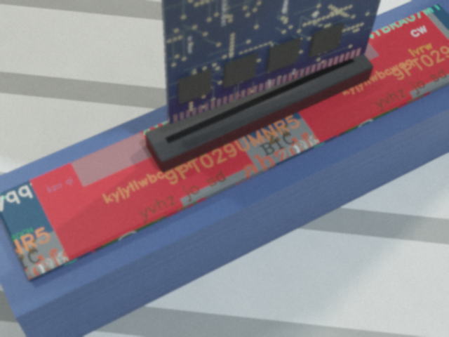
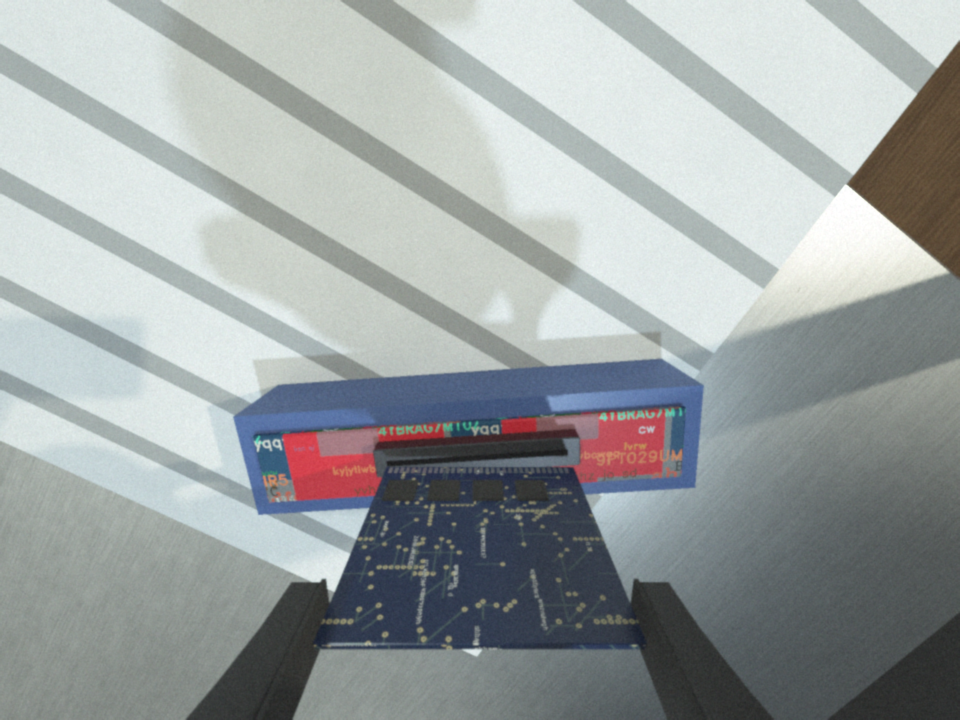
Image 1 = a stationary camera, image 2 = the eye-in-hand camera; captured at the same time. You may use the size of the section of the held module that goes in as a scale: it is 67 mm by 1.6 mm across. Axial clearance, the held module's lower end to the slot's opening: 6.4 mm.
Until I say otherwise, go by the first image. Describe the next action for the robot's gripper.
Twist the held module 4.1° counterclockwise, as seen from its back end. Move the held module 1.3 mm left. Then guide it straight in.
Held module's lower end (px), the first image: (269, 86)
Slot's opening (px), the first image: (263, 98)
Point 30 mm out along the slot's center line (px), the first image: (272, 34)
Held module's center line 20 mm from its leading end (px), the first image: (275, 43)
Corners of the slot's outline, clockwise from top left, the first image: (166, 137), (349, 56), (353, 61), (169, 143)
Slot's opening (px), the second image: (476, 458)
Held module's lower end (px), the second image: (480, 468)
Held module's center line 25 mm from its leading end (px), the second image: (480, 513)
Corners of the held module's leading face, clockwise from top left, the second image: (389, 466), (570, 466), (569, 470), (390, 470)
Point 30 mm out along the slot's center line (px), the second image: (476, 508)
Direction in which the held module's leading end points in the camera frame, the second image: [0.00, -0.28, 0.96]
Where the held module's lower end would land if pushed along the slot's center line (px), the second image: (479, 459)
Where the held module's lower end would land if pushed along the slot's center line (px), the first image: (267, 98)
